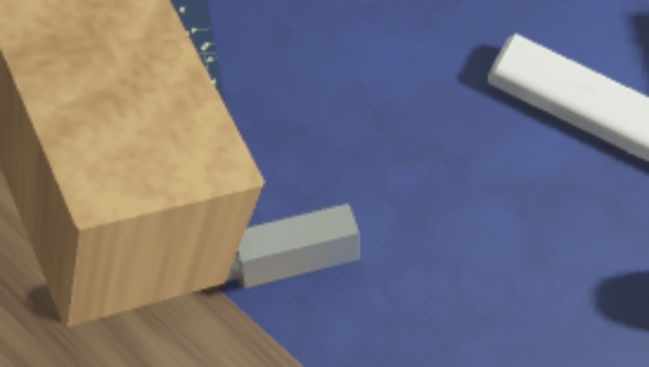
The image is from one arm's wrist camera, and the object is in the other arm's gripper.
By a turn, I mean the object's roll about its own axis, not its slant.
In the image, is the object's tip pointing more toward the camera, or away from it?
toward

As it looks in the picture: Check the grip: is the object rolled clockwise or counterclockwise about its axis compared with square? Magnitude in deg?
21° clockwise
